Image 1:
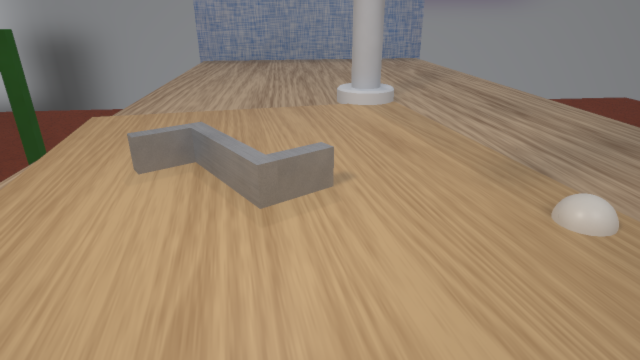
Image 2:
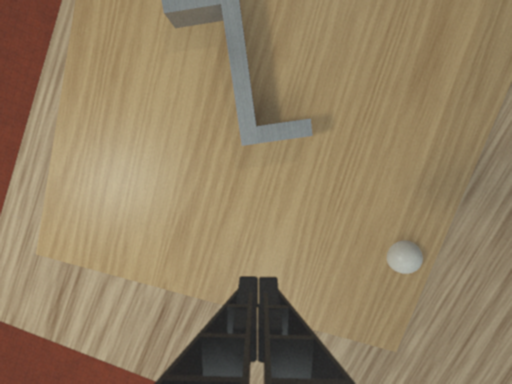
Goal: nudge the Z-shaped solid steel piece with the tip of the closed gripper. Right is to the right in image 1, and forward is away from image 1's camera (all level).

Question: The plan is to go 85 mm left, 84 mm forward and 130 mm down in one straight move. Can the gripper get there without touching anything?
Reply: Yes
